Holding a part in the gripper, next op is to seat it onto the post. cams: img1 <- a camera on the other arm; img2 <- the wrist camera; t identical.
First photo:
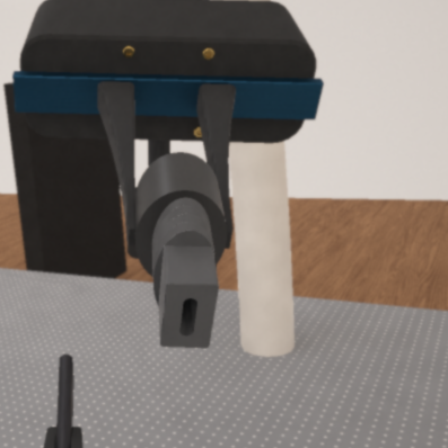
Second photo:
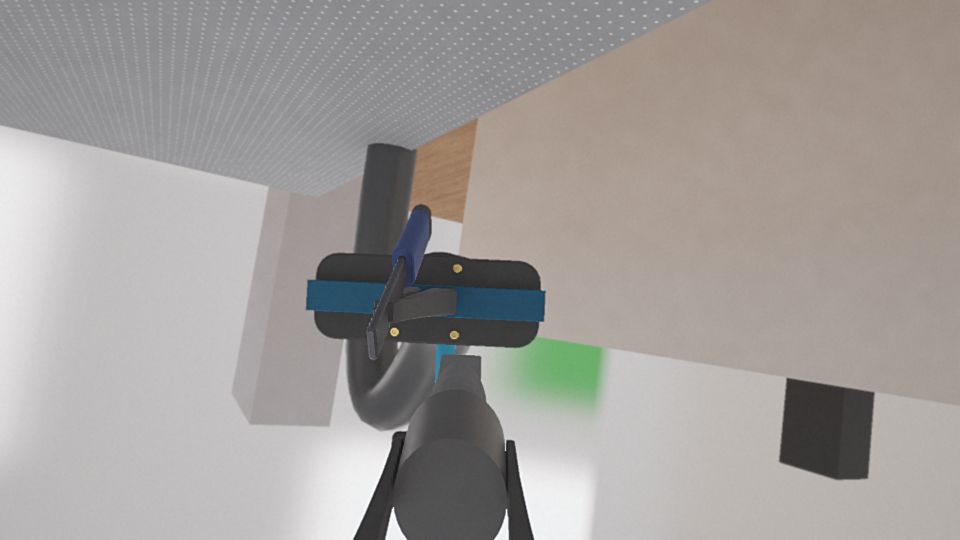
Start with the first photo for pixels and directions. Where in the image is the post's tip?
(66, 366)
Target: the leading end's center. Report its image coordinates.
(188, 317)
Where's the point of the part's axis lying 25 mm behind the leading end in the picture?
(182, 258)
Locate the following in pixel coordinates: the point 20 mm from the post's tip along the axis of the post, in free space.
(68, 305)
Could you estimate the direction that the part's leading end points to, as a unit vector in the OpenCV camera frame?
[-0.04, 0.61, -0.79]
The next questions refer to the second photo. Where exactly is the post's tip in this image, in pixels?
(371, 345)
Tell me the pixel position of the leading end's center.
(461, 386)
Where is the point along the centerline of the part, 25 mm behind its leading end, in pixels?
(456, 429)
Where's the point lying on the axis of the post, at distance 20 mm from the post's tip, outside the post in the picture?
(356, 382)
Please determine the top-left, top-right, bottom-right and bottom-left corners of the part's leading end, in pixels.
(441, 353), (481, 355), (480, 416), (441, 415)
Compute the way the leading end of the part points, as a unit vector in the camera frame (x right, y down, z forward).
[0.00, -0.31, 0.95]
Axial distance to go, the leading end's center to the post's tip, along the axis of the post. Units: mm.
9.9 mm
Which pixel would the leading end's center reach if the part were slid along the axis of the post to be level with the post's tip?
(463, 367)
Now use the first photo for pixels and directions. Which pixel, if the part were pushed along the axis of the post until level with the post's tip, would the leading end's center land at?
(192, 349)
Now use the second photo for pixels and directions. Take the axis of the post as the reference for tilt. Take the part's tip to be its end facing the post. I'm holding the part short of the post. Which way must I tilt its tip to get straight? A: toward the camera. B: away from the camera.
A
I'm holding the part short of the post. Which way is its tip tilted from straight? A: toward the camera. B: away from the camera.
B
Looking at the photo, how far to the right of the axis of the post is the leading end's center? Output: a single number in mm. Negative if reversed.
33.1
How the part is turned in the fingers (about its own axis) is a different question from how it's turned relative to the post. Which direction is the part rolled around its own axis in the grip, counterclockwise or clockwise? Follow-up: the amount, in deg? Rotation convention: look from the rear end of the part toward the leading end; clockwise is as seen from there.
0.0°
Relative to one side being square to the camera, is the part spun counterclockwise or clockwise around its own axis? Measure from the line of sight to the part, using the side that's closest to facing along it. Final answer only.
Counterclockwise
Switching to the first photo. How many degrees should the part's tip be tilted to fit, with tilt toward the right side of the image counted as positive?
2.2°
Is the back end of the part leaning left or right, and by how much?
Right, 2.2°
